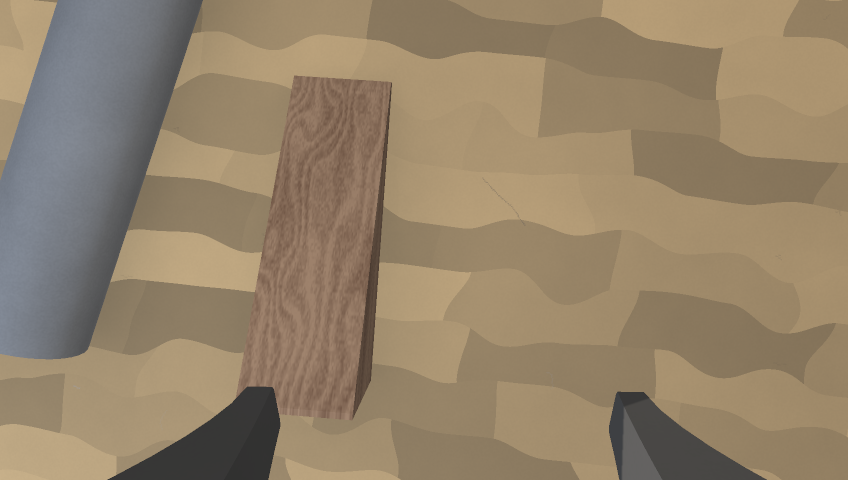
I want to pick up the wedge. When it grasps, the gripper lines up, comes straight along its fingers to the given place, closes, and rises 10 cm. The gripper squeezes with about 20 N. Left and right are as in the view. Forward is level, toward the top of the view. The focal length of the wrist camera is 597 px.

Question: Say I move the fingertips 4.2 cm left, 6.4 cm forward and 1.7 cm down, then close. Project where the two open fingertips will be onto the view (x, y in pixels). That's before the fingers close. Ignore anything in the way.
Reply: (140, 151) and (438, 151)

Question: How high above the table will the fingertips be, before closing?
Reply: 6.0 cm

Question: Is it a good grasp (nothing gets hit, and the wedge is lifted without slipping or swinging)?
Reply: No.

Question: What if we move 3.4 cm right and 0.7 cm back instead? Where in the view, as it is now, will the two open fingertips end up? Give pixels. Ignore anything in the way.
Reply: (416, 435) and (756, 440)
